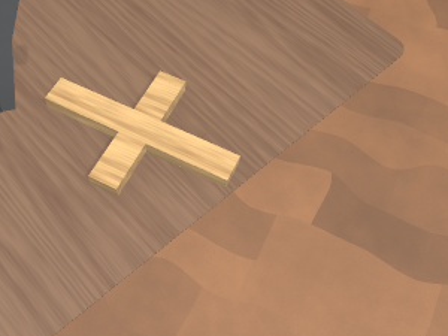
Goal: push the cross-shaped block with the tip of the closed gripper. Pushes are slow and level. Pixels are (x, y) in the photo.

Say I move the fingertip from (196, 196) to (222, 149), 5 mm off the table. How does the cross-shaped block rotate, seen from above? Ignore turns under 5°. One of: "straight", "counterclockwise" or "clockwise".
counterclockwise
